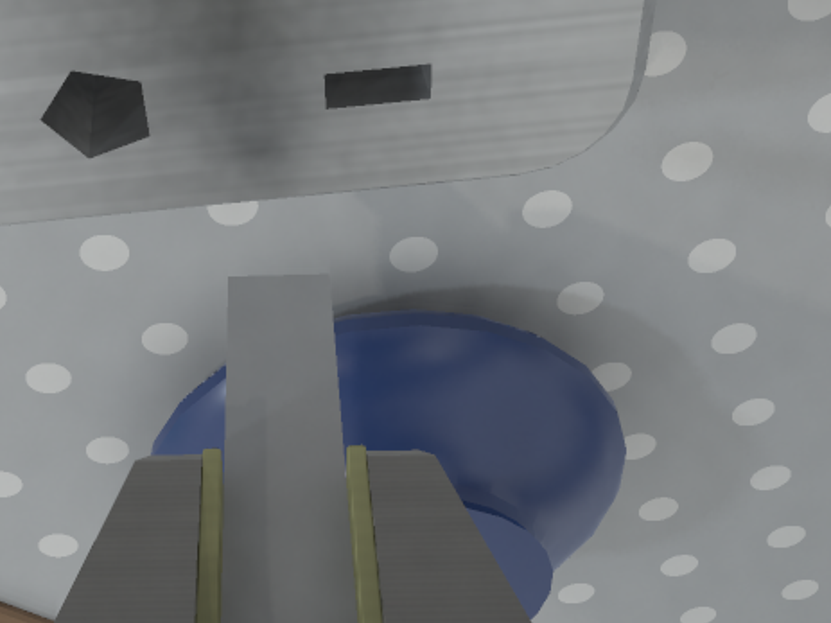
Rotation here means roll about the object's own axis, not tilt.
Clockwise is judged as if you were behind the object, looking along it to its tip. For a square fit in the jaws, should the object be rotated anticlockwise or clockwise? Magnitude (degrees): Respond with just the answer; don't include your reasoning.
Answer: 0°
